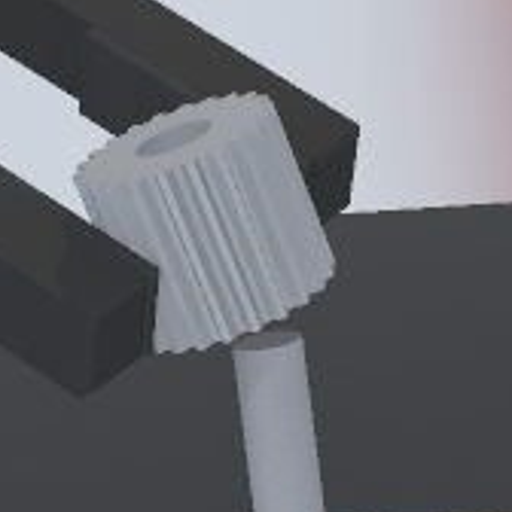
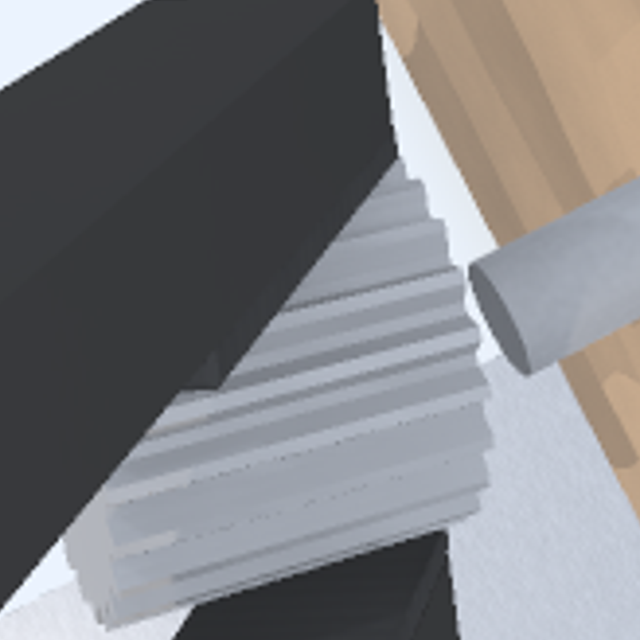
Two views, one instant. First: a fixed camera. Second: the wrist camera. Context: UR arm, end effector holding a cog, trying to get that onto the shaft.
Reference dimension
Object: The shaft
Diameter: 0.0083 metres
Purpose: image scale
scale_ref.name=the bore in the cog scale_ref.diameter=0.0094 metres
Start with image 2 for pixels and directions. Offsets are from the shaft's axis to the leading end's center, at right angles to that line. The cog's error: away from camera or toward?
Toward the camera.
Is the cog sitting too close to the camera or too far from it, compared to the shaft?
Too close
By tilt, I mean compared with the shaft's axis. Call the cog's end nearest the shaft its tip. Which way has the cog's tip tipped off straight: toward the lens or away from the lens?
Away from the lens, by 9.0°.
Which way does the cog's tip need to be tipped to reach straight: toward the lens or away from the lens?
Toward the lens, by 9.0°.
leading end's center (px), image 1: [239, 301]
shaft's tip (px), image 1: [267, 340]
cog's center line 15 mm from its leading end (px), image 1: [195, 193]
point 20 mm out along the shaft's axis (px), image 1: [246, 182]
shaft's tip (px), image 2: [498, 320]
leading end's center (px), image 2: [413, 332]
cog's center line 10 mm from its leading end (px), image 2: [261, 372]
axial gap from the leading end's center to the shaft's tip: 5.7 mm
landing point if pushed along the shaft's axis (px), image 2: [491, 291]
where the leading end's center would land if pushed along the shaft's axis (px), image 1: [244, 345]
